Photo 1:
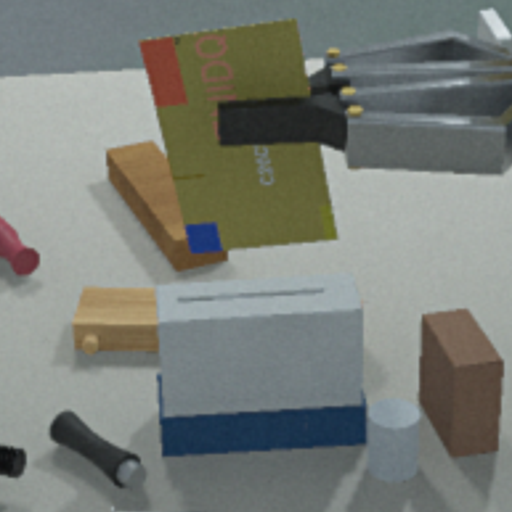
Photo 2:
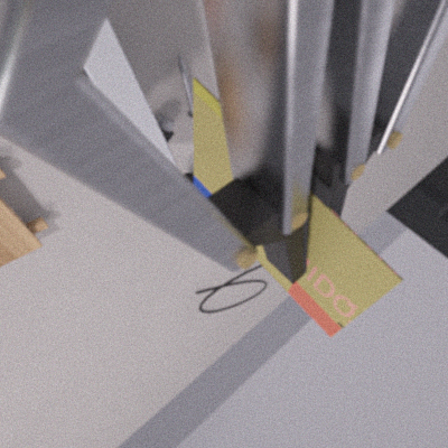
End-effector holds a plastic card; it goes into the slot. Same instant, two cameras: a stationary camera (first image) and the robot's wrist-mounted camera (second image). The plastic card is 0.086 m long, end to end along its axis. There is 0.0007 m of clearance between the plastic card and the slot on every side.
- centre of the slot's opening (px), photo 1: (250, 295)
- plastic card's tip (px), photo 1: (263, 246)
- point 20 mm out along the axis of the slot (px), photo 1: (249, 249)
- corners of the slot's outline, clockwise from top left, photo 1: (177, 298), (322, 289), (323, 292), (177, 301)
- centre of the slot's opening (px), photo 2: (120, 133)
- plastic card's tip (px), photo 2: (194, 145)
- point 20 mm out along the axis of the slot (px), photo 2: (149, 161)
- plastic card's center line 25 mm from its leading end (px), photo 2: (238, 191)
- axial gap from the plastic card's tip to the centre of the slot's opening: 30 mm
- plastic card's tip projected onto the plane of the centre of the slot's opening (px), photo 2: (149, 105)
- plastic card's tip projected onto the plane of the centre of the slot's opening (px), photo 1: (265, 315)

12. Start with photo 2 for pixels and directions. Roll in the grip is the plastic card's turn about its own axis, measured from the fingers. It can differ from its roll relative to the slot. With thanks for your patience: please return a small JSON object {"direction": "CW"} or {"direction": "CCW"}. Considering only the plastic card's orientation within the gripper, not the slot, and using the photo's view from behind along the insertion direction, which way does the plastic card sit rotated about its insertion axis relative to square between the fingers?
{"direction": "CW"}

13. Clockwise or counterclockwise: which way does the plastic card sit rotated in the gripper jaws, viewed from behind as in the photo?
Clockwise

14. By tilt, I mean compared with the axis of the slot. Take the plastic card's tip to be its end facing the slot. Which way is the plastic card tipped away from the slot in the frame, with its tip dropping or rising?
rising

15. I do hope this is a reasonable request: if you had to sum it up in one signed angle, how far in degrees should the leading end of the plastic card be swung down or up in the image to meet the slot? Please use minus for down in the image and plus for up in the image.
-3°

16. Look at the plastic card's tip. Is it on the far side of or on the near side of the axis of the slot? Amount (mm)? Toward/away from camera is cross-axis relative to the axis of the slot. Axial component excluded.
1 mm to the far side

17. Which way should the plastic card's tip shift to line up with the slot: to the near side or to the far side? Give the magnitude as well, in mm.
1 mm to the near side

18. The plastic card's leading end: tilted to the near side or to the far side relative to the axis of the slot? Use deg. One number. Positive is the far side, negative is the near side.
-9

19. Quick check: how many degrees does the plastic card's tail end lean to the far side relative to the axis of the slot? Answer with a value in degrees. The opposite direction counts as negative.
9

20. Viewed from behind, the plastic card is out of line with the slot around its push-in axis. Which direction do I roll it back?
Counterclockwise

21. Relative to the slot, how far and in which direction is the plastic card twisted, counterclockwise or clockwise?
It's twisted 13° clockwise.
